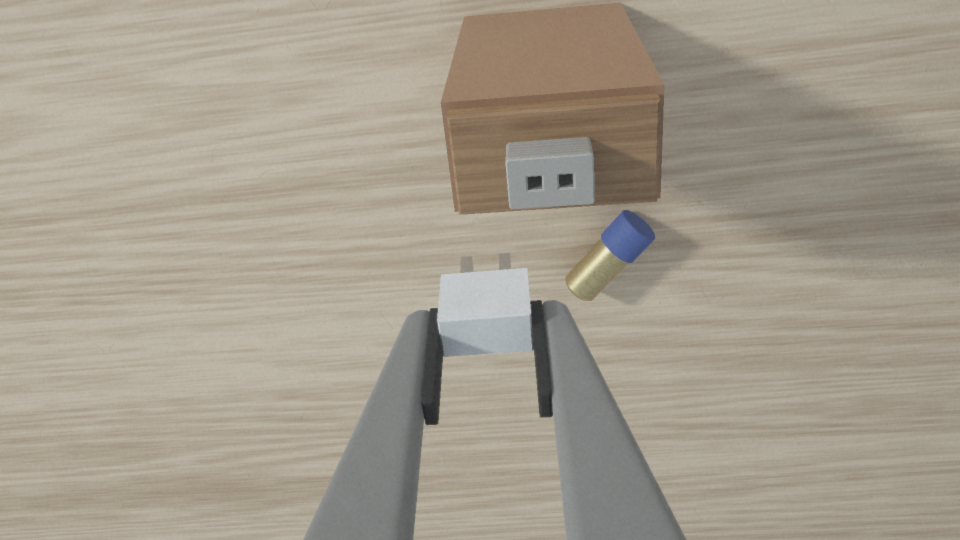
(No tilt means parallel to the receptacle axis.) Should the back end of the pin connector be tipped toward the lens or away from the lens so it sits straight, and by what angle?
Toward the lens, 3°

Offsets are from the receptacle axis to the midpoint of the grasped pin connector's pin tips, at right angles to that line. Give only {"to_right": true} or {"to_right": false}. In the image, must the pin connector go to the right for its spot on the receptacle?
{"to_right": true}

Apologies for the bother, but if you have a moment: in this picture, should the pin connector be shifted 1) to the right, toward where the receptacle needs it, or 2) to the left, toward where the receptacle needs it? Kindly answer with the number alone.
1

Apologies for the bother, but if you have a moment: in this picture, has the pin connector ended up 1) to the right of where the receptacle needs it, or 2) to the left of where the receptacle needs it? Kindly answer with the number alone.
2

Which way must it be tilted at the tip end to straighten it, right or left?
right

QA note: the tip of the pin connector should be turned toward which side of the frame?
Right
